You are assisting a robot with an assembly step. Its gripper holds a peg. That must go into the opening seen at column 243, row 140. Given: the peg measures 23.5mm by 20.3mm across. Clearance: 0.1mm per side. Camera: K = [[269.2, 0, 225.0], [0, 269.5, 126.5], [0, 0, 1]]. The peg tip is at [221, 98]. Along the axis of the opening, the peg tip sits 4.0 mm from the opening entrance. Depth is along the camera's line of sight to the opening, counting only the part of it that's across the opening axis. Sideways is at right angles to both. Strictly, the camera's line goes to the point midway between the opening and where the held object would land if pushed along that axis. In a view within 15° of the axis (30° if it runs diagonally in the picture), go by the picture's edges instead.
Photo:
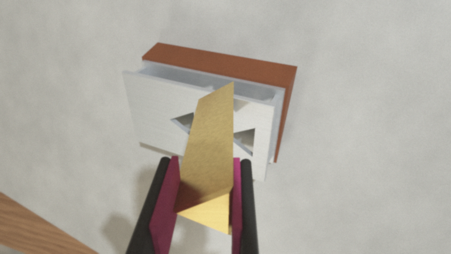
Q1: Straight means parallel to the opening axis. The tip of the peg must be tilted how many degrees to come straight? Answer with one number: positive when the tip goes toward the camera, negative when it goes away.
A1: +14°

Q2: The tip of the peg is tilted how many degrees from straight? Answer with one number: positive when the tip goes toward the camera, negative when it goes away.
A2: -14°

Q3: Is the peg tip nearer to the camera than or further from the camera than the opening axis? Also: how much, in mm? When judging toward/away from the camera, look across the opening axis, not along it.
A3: Nearer, 18.7 mm

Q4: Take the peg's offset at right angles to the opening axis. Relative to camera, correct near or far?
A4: Far

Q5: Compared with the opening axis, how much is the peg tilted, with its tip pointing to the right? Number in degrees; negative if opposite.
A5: -18

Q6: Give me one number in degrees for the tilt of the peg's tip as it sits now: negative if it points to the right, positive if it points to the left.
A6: +18°

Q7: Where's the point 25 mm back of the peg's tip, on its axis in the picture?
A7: [219, 120]

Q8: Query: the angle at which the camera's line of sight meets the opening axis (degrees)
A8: 41°

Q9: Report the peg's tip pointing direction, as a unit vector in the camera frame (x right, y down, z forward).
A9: [0.03, -0.52, 0.85]

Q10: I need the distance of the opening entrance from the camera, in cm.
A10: 17.5 cm

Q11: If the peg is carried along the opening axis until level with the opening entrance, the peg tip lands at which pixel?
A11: [224, 95]
